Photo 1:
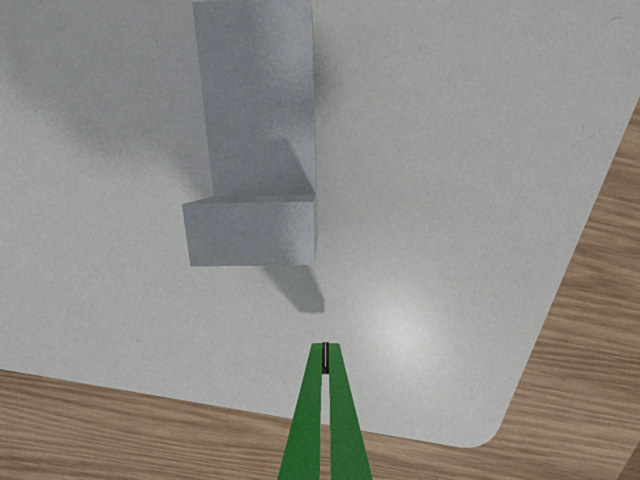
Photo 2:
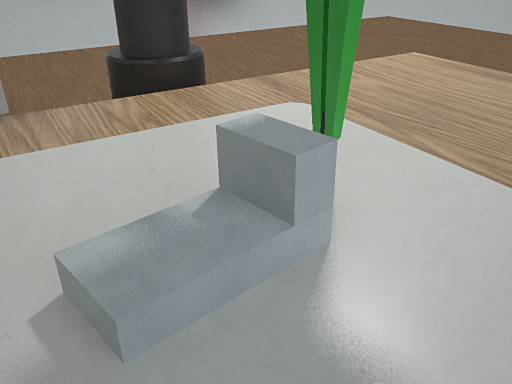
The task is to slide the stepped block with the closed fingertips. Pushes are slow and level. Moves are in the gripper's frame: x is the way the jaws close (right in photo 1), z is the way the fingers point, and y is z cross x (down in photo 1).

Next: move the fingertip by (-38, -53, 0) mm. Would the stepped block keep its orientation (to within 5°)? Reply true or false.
false

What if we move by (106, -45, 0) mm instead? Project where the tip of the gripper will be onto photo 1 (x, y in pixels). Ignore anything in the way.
(577, 257)
